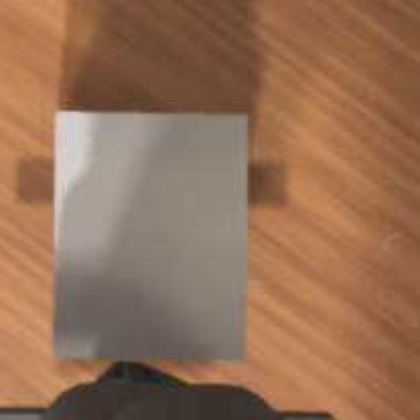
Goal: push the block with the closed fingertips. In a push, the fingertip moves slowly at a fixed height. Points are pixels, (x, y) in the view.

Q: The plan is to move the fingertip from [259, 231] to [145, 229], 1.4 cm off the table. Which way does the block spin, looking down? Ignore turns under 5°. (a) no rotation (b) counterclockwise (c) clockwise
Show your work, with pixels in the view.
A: In the view, it goes mostly left.
The center of mass is at [137, 231]. Projected to the push's height, it's at [131, 229].
The push's line passes through the center of mass.
Pushing left, through the center of mass, slides it with almost no turn.
Answer: a
